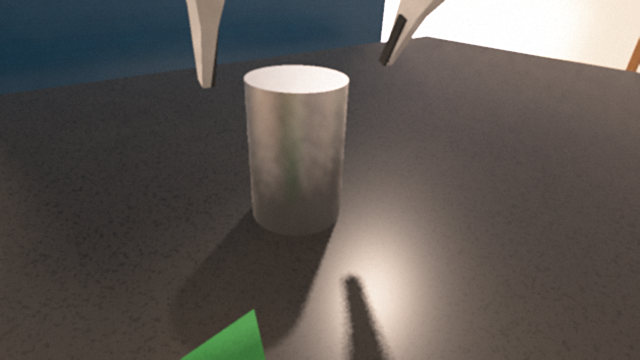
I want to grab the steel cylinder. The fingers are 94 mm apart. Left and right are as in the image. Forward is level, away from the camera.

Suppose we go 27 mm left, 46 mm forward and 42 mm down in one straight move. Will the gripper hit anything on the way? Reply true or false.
false
